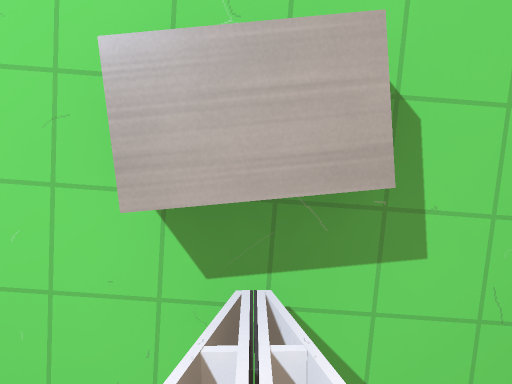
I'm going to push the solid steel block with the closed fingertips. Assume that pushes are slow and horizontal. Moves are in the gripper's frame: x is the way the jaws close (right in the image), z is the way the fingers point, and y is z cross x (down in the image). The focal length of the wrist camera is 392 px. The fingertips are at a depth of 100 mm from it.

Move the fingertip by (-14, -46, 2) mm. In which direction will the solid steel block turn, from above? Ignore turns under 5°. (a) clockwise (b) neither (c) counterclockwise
a
